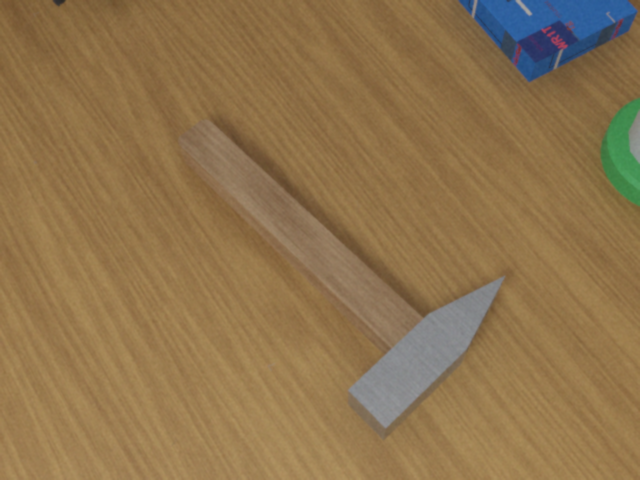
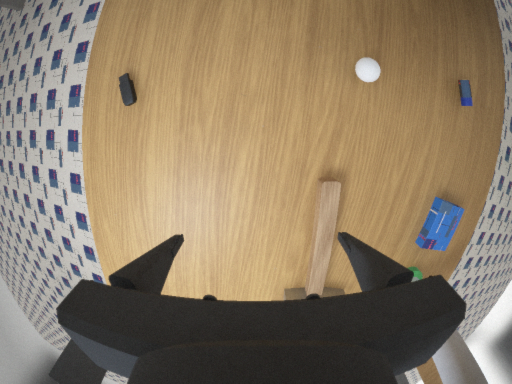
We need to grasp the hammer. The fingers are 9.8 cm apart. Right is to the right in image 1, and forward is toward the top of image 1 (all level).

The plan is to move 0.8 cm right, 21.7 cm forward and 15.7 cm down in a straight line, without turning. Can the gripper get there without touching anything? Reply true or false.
true
